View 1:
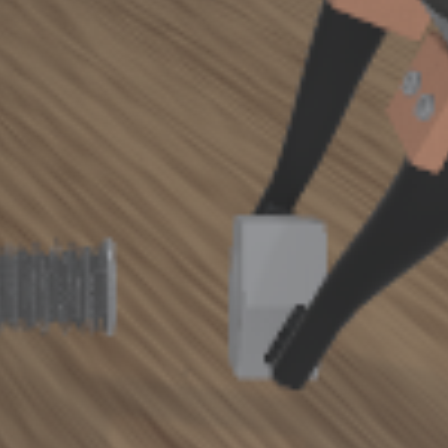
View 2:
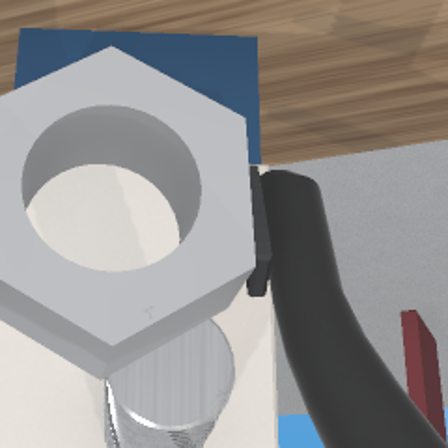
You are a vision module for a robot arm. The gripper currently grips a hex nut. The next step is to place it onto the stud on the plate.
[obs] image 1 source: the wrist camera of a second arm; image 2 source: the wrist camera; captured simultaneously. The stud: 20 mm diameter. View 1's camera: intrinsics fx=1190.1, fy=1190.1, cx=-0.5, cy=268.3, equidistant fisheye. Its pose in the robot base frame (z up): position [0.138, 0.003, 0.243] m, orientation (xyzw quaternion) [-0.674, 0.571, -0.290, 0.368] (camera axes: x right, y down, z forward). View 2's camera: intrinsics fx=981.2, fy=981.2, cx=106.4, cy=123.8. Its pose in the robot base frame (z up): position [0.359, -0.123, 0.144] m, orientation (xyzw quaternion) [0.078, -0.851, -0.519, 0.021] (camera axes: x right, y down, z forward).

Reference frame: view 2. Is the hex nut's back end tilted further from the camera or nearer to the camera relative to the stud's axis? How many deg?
0 degrees

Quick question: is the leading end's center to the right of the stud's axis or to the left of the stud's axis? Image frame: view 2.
Left

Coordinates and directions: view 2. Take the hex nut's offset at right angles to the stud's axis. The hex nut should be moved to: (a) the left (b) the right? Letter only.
b

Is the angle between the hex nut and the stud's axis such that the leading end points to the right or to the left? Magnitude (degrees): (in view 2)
Left, 5 degrees

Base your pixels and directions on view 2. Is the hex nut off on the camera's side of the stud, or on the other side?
the other side

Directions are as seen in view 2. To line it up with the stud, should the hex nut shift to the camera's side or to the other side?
the camera's side
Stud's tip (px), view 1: (113, 287)
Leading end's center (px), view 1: (235, 293)
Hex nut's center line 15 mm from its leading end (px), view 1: (305, 295)
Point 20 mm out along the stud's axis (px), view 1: (214, 286)
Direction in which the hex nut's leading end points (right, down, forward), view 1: [-0.99, -0.03, 0.11]
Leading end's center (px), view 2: (100, 236)
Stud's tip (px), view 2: (170, 363)
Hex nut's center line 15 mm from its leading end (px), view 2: (110, 191)
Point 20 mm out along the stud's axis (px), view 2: (179, 326)
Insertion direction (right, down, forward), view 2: [0.00, 0.46, 0.89]
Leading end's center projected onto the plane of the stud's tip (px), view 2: (101, 298)
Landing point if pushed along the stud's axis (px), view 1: (109, 295)

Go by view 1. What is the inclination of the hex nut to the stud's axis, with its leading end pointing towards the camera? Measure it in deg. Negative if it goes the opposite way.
-4

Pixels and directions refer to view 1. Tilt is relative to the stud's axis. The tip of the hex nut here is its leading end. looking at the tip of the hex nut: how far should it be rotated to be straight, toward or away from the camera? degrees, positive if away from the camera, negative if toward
-4°

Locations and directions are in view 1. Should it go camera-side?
Yes.

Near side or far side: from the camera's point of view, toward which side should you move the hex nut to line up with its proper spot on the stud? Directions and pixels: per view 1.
Near side
